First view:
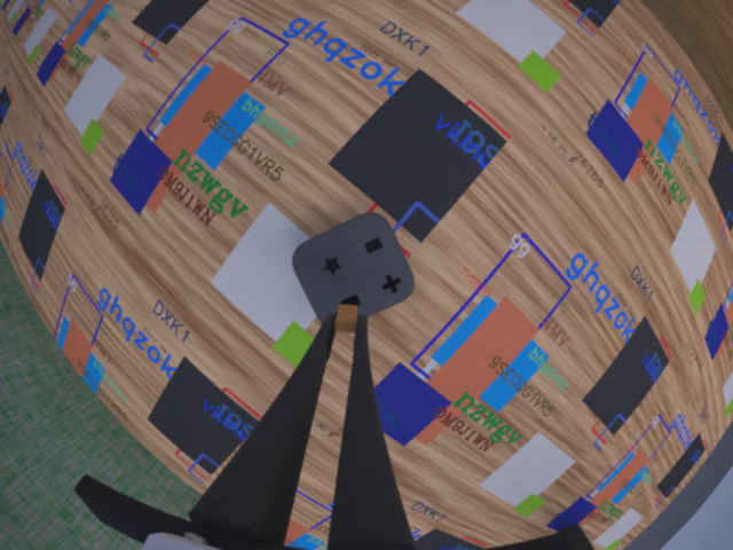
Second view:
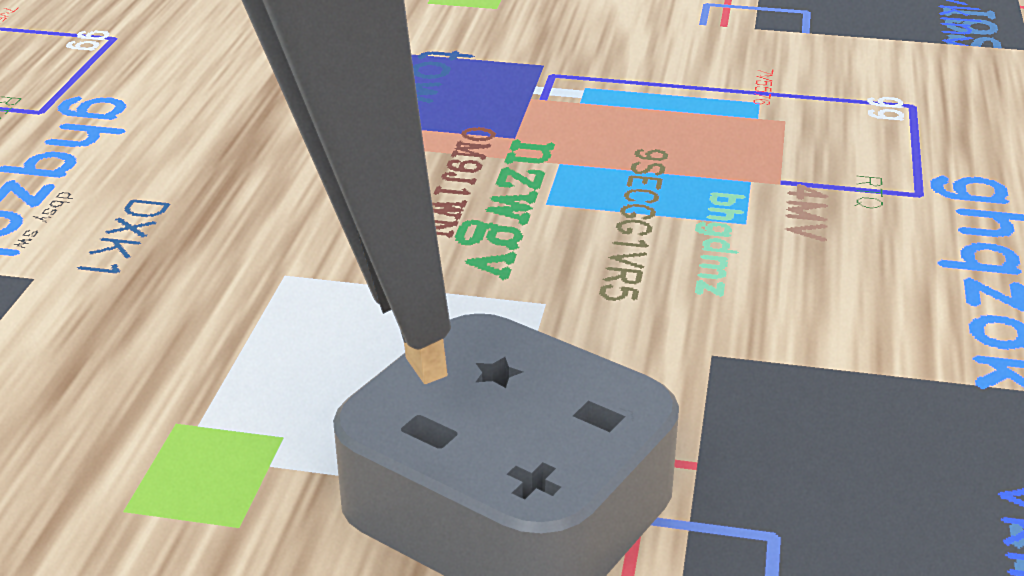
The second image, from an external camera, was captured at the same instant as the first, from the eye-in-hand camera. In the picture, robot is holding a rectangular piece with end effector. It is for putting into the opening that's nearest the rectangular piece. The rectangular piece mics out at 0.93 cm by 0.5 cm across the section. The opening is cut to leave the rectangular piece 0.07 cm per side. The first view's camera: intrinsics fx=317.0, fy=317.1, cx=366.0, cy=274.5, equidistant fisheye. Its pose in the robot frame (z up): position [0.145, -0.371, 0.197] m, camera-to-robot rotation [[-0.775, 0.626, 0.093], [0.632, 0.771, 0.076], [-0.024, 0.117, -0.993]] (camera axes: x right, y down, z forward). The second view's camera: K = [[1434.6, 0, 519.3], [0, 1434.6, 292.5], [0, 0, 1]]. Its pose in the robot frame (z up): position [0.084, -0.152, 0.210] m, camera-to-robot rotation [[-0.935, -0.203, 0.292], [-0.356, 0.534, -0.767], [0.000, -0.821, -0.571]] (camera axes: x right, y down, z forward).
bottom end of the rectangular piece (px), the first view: (348,309)
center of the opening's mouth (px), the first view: (350,302)
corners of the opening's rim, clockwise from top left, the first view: (339,301), (356,293), (361,303), (344,311)
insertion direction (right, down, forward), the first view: [0.02, -0.12, 0.99]
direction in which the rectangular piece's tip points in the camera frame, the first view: [-0.01, -0.20, 0.98]
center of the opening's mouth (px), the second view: (429,431)
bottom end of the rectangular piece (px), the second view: (426,366)
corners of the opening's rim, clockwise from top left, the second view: (398,430), (418,413), (459,433), (440,450)
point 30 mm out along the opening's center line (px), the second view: (423,309)
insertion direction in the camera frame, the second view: [0.00, 0.82, 0.57]
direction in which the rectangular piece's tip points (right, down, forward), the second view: [0.06, 0.78, 0.63]
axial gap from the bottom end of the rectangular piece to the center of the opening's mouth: 16.6 mm
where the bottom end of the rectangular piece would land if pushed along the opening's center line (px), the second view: (429,432)
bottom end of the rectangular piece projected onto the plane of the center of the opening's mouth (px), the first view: (350,302)
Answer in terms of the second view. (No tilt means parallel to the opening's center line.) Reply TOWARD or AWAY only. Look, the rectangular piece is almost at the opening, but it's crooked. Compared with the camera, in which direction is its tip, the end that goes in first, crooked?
AWAY
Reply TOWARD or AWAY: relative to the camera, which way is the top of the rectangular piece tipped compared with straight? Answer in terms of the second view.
TOWARD
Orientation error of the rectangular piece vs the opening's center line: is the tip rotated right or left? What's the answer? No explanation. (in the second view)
right
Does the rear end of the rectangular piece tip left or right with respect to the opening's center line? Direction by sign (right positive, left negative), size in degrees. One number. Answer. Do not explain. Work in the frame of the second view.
-4
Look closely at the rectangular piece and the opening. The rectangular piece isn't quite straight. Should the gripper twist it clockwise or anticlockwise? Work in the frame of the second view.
anticlockwise
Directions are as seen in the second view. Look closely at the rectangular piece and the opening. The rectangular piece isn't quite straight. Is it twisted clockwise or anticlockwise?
clockwise
